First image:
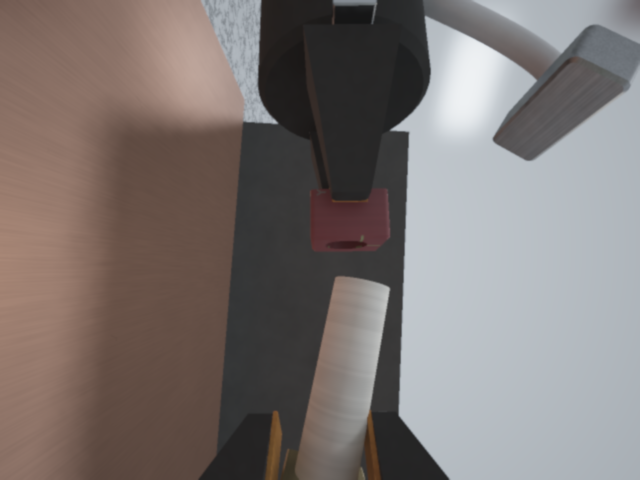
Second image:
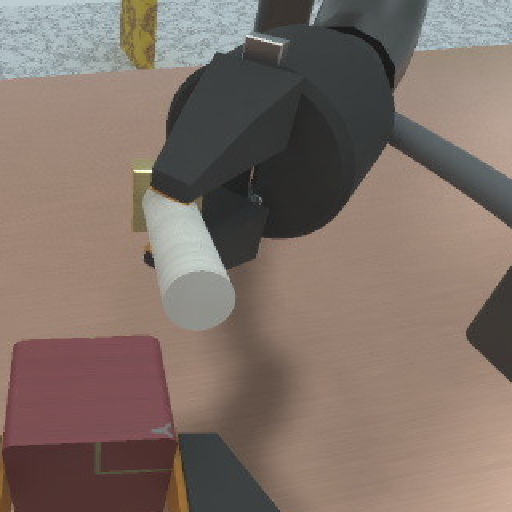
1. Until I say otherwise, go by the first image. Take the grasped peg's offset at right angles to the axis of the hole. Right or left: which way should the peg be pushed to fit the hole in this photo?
It should be pushed to the left.

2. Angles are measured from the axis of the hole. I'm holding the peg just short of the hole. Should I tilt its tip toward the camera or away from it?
Toward the camera.

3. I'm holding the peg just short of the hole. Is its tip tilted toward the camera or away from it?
Away from the camera.

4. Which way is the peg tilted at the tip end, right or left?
Right

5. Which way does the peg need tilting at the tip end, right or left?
Left

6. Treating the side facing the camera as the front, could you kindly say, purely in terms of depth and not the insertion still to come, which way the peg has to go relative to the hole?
Toward the back

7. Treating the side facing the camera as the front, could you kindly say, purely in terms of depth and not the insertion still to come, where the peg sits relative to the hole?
In front of it
